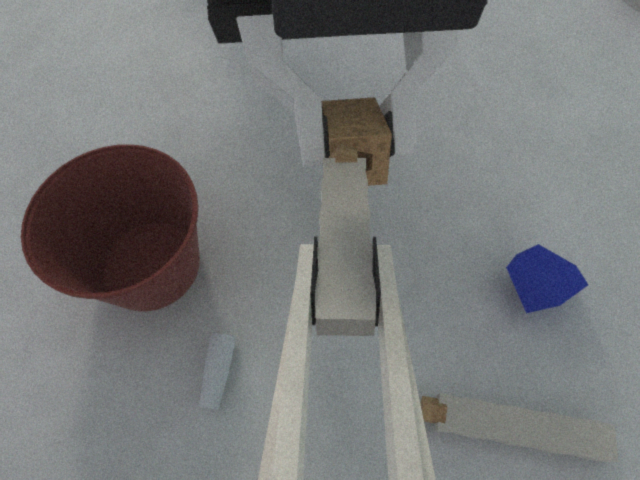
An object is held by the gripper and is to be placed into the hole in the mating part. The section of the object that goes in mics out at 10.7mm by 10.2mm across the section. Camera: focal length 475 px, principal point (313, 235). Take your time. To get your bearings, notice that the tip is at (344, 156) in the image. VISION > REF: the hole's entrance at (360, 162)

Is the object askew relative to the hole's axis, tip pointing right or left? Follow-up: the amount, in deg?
8° right
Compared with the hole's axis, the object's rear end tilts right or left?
Left
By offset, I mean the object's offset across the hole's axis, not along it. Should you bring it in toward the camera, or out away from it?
Out away from it
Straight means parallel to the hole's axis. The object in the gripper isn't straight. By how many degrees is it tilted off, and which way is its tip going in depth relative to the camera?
2°, tip away from the camera
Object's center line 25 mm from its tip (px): (344, 195)
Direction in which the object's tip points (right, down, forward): [0.05, -0.64, 0.76]
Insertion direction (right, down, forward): [-0.09, -0.64, 0.76]
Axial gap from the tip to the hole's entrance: 2 mm
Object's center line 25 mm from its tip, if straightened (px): (354, 195)
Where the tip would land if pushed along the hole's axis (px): (343, 153)
